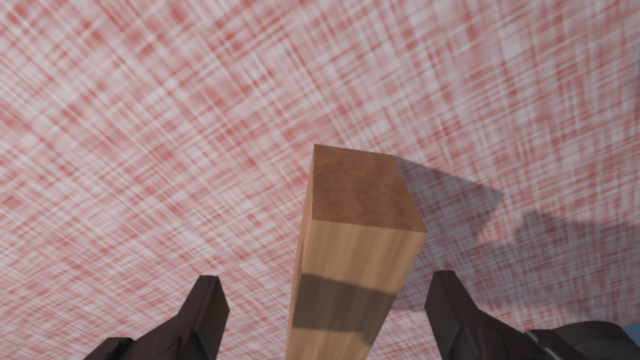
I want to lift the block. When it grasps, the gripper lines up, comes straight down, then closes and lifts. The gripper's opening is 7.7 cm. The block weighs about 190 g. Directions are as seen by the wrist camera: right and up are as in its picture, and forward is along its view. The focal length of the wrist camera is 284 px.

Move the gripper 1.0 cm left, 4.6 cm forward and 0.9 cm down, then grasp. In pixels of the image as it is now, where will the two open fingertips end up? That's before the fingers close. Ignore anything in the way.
(235, 275) and (377, 272)

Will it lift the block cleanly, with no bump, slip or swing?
No.
